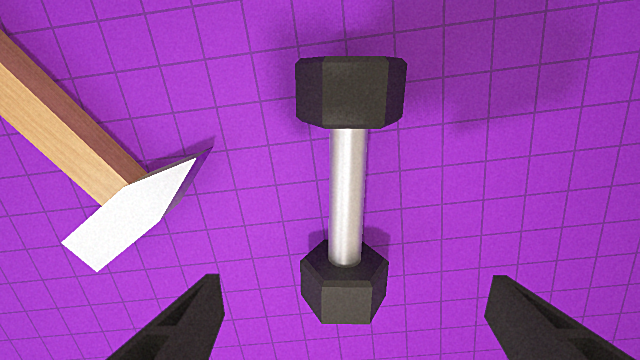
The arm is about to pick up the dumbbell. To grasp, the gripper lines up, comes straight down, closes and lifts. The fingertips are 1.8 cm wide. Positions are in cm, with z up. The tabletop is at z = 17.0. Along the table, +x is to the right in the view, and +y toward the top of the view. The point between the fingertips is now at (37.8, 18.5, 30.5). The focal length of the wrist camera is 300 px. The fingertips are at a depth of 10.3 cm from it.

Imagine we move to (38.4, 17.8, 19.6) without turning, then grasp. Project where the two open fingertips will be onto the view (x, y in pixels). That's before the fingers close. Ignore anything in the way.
(282, 194) and (413, 194)

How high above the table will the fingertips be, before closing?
2.6 cm

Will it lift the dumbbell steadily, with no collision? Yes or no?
Yes

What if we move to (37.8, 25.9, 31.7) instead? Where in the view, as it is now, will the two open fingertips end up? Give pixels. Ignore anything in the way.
(169, 65) and (579, 62)

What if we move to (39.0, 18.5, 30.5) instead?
(256, 295) and (523, 296)

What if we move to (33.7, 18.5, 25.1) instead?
(175, 220) and (352, 221)

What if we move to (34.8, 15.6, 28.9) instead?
(170, 324) and (383, 326)

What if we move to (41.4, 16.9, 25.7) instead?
(324, 255) and (503, 256)

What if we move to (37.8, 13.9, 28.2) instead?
(248, 340) and (444, 342)
